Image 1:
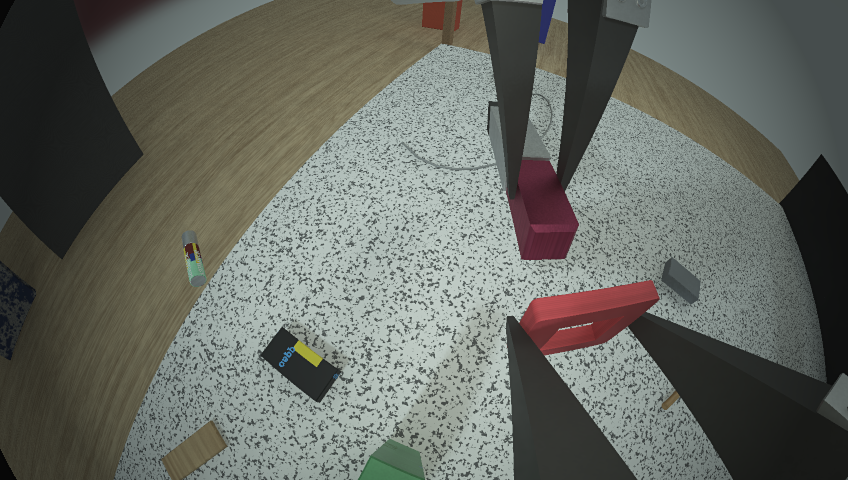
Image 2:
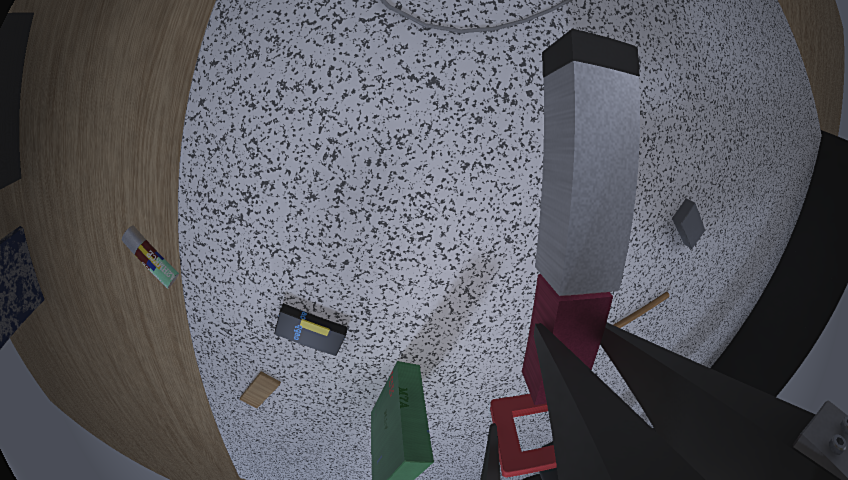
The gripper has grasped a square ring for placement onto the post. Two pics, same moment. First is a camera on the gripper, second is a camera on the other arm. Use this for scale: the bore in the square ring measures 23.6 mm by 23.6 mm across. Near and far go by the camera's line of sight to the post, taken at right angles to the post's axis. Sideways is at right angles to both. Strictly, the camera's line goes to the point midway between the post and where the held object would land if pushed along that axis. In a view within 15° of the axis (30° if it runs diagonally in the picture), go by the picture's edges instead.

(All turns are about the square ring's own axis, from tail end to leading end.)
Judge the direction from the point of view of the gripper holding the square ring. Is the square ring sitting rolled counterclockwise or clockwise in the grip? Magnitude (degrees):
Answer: Counterclockwise, 2°
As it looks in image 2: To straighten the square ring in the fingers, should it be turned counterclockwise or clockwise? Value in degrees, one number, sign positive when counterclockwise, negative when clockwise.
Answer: 2
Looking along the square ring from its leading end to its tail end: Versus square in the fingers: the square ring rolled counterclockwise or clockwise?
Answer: Clockwise
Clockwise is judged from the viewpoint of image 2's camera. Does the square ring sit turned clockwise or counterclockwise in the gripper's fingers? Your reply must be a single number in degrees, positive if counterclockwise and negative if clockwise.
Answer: -2
